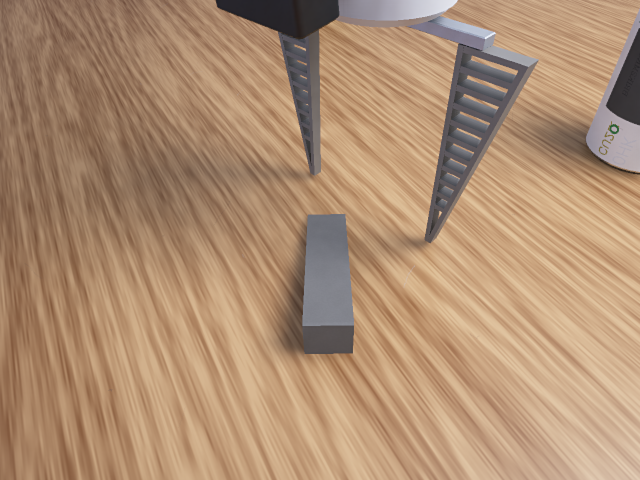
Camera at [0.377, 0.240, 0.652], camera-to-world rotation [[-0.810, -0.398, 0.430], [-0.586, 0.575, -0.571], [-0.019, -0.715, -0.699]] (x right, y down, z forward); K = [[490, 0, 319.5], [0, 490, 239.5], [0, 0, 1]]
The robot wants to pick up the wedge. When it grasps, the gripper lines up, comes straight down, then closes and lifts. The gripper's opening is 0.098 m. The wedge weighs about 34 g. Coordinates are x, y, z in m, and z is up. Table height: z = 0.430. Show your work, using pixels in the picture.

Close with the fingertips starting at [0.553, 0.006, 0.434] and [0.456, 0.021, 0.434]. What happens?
Open fingertips: [317, 173] and [427, 237]
Their height above the table: 0.004 m
Way in: clear.
Between the pads: nothing. They close 0.019 m to the side of it.
Answer: The fingers miss it, and close on air.
